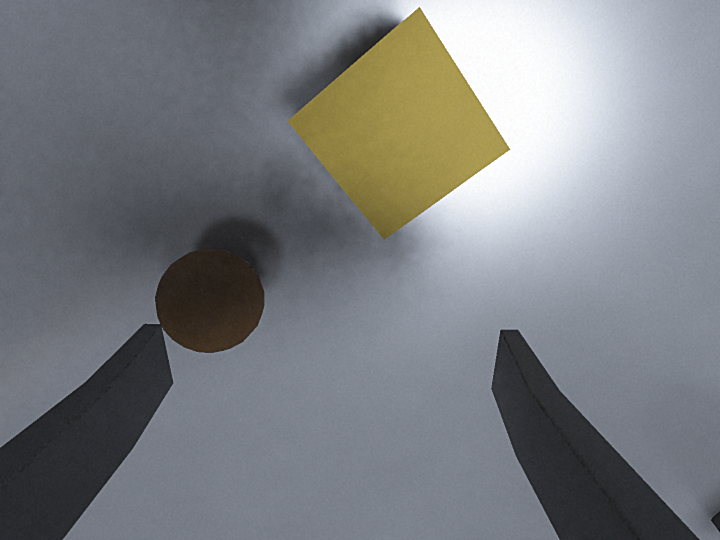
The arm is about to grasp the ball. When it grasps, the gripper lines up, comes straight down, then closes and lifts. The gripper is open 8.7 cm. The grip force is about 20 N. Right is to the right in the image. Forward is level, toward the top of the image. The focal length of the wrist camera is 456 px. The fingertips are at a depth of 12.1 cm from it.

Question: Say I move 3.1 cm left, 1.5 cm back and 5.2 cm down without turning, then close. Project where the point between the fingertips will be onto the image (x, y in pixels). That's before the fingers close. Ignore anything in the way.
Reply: (262, 308)

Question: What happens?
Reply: It's held firmly, and lifts cleanly.

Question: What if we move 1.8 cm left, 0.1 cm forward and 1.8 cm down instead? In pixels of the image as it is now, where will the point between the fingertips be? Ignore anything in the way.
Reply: (274, 319)

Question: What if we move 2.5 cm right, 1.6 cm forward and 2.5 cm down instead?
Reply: (420, 266)
